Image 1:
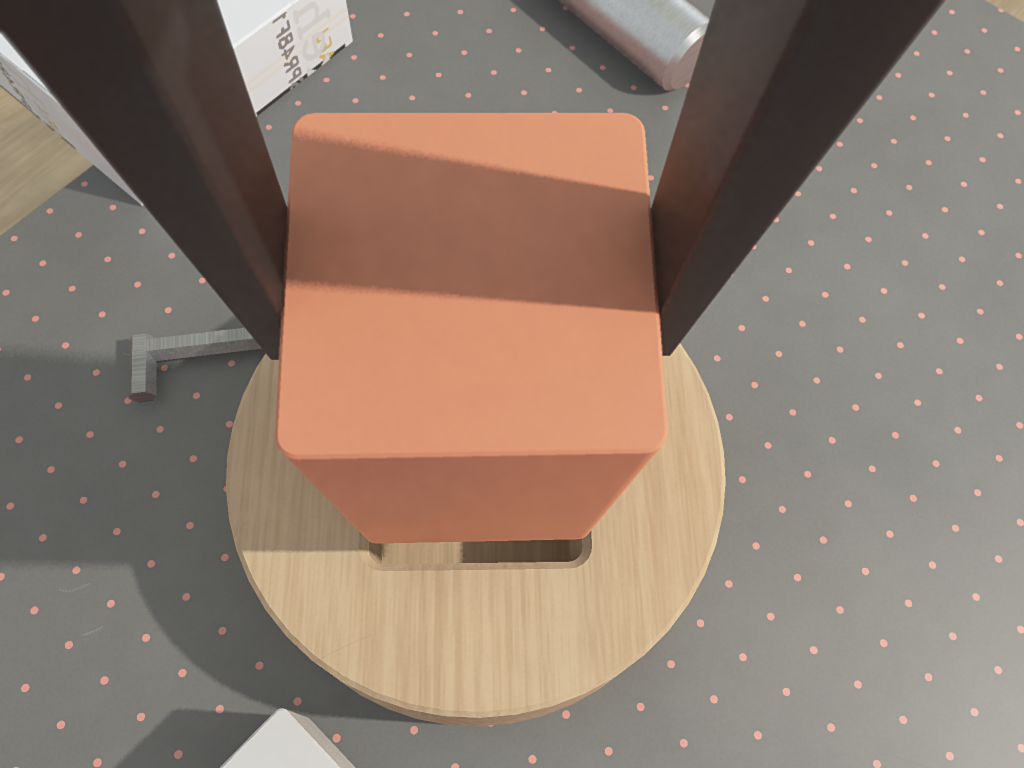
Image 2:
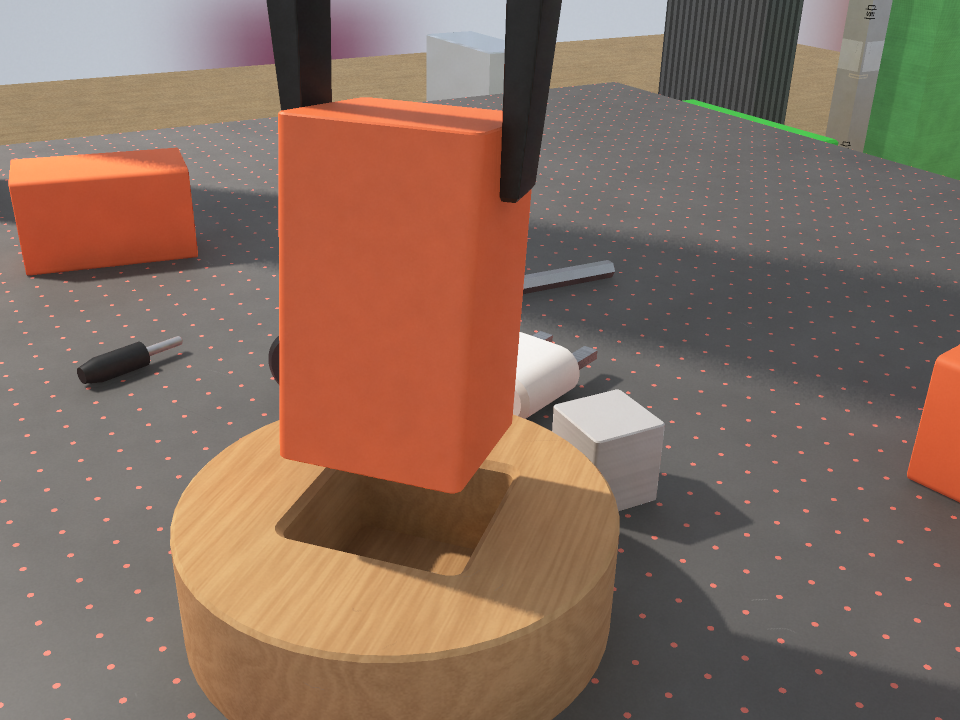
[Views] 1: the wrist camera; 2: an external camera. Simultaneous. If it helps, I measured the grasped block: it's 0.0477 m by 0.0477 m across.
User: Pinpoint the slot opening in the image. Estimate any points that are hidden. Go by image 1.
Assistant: (475, 458)

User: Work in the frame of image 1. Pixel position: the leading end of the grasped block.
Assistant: (476, 430)

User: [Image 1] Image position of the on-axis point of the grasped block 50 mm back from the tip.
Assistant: (474, 356)

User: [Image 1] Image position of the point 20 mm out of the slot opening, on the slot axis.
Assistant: (475, 427)

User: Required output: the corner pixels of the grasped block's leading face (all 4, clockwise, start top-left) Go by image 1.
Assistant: (368, 329), (580, 326), (591, 539), (363, 544)

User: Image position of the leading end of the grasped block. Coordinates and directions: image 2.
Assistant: (402, 438)

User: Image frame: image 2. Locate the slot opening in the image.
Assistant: (403, 498)

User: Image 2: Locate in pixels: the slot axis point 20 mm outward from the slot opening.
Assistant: (402, 434)

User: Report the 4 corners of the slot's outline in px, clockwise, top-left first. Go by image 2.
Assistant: (358, 438), (515, 469), (458, 572), (278, 531)

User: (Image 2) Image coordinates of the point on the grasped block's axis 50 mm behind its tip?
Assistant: (409, 251)

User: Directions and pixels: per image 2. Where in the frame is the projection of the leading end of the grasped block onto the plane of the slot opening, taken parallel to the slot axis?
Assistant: (403, 498)

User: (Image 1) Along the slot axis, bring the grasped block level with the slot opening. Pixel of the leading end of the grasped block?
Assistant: (476, 459)

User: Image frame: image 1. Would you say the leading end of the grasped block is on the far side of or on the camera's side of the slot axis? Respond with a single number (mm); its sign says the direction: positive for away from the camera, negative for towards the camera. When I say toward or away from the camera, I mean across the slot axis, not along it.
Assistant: -0.2

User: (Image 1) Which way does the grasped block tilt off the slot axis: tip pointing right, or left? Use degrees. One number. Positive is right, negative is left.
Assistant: 0

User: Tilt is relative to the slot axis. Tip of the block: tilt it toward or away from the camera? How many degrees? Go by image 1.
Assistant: Toward, 7°

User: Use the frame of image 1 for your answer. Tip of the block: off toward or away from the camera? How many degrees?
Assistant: Away, 7°
